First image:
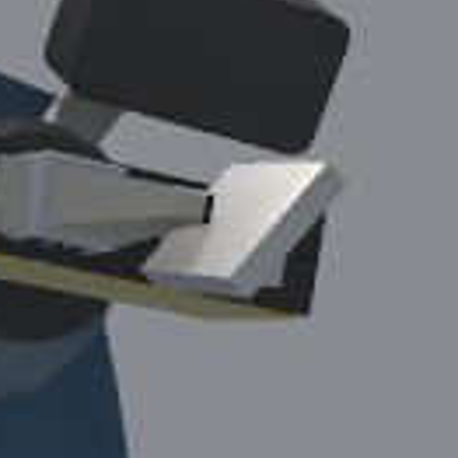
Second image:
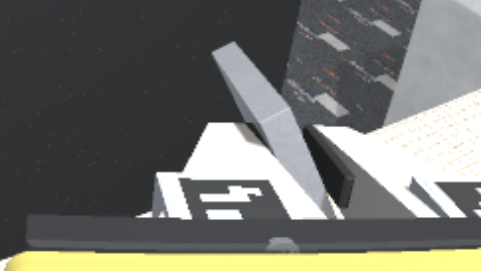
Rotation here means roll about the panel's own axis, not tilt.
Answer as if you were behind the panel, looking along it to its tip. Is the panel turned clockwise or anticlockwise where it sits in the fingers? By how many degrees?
anticlockwise, 31°

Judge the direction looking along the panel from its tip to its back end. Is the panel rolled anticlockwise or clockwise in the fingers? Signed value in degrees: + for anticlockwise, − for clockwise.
-31

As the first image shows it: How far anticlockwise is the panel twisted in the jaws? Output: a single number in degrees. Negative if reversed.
-31

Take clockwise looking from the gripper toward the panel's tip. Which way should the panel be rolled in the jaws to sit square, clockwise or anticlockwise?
clockwise
